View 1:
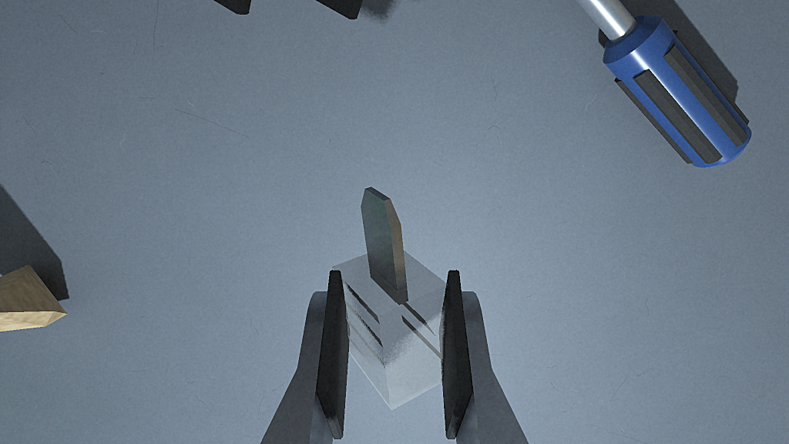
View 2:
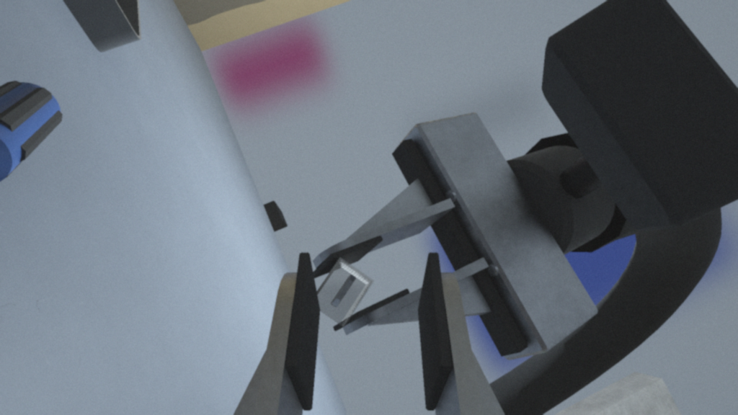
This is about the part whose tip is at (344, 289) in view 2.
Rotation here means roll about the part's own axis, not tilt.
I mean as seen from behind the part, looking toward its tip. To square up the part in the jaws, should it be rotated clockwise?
no
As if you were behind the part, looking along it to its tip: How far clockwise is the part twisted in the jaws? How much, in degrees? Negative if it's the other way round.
31
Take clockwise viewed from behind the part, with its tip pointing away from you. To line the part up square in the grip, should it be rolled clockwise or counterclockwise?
counterclockwise
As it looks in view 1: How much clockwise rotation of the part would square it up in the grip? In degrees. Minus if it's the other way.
31
